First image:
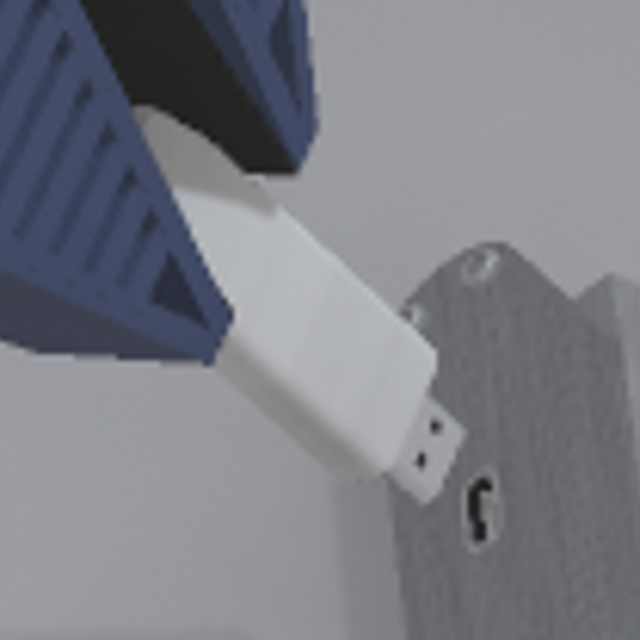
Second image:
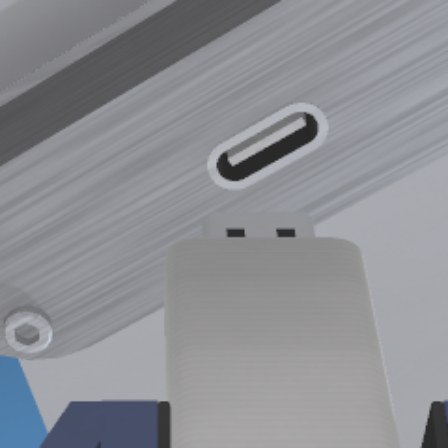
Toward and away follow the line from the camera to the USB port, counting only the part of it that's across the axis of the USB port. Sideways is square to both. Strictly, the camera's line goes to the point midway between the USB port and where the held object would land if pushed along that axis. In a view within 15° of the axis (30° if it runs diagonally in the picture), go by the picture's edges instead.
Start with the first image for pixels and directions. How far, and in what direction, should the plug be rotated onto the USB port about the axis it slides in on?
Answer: 33 degrees counterclockwise

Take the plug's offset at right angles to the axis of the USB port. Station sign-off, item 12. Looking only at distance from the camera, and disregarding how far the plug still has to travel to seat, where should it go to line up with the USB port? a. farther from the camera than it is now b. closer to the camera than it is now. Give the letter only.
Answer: a

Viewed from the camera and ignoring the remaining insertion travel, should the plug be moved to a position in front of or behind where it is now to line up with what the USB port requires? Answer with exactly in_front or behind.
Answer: behind

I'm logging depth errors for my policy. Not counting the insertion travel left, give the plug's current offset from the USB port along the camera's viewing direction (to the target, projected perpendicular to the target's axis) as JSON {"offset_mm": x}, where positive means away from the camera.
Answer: {"offset_mm": -2.8}
